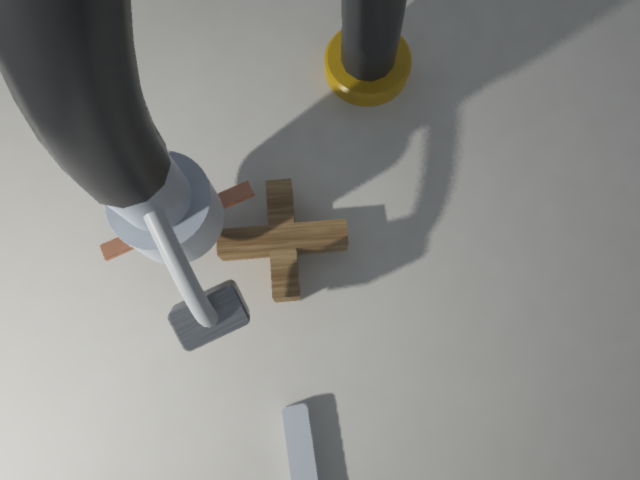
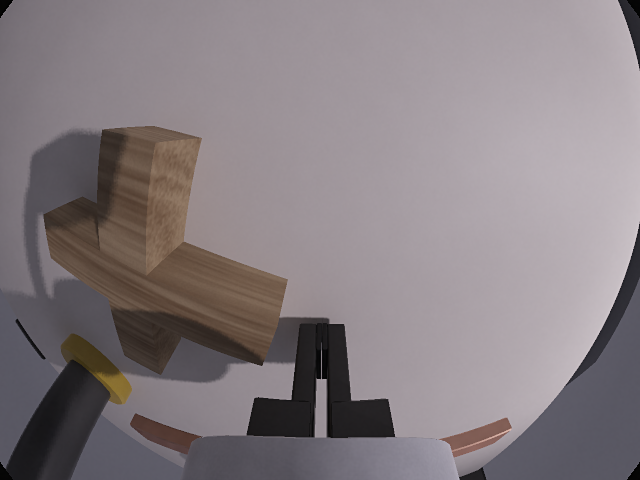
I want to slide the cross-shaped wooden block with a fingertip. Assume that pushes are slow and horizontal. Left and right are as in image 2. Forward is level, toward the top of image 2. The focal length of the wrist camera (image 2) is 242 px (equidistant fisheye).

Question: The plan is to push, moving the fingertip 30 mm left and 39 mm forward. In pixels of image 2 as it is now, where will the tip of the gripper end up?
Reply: [244, 268]

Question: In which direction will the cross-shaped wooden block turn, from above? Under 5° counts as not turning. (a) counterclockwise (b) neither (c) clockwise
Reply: a
